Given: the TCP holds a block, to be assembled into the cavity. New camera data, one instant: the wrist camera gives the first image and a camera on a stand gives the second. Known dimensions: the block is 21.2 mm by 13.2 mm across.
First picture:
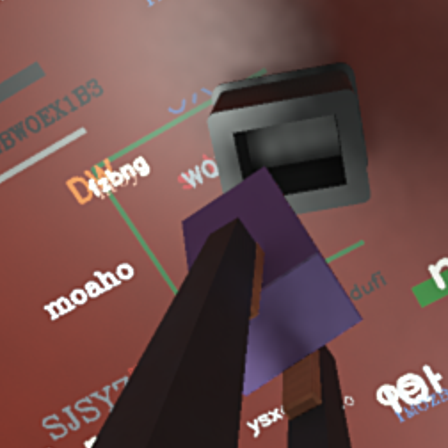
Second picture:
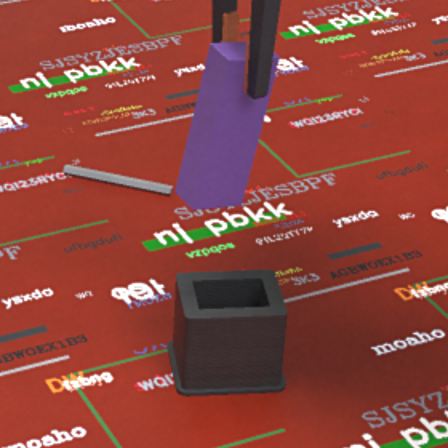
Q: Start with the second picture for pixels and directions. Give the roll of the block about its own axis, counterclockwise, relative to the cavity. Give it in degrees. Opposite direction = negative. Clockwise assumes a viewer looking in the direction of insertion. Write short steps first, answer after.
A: Across its tip, its midline runs from (183, 201) to (232, 196)
Matched to the cavity, that would run from (180, 195) to (236, 202)
So it's rolled about 22° counterclockwise
So: 22
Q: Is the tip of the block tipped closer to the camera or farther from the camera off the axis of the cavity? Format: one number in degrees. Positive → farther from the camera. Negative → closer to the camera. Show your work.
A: Tip at (208, 199)
50 mm back along its center line: (238, 77)
If it were straight, that would be at (215, 78)
The difference has a component of 3.4 px farther from the camera
At about 1.31 px/mm, that's 3.4 / 1.31 = 2.6 mm
Its tail end leans asin(2.6 / 50) = 3° that way, so its tip points closer to the camera
So: -3
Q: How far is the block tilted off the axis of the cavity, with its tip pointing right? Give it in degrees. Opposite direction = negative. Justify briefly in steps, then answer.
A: Tip at (208, 199)
50 mm back along its center line: (238, 77)
If it were straight, that would be at (215, 78)
The difference has a component of 23.1 px right
At about 2.85 px/mm, that's 23.1 / 2.85 = 8.1 mm
Its tail end leans asin(8.1 / 50) = 9° that way, so its tip points left
So: -9
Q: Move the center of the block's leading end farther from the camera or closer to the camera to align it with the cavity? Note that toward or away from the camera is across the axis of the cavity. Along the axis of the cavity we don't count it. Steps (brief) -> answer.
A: The second picture: tip at (208, 199), cavity at (230, 293)
The first picture: tip at (239, 218), cavity at (290, 159)
Let g be the gap along the axis, d the offset away from the second picture's camera, and s the offset to the right in the second picture
s ≈ -10.7 mm
In the second picture it looks 34.0 mm out along the axis: 0.82 g + 0.57 d + 0.01 s = 34.0
In the first picture it looks 12.9 mm out along the axis: 0.25 g - 0.97 d - 0.02 s = 12.9
Solving: g = 43.0 mm, d = -2.0 mm
So: farther
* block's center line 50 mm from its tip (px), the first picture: (271, 299)
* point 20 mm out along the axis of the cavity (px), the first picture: (290, 179)
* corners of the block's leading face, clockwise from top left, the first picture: (181, 221), (264, 166), (297, 215), (216, 268)
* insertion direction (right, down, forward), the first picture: [-0.02, -0.36, 0.93]
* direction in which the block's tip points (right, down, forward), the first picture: [-0.18, -0.31, 0.93]
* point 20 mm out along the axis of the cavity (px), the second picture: (233, 249)
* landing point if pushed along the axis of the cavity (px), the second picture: (202, 294)
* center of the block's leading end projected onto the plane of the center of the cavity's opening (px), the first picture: (250, 166)
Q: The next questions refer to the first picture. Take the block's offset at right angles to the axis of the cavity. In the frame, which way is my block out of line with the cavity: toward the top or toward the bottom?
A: bottom
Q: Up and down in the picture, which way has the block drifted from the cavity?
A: Down
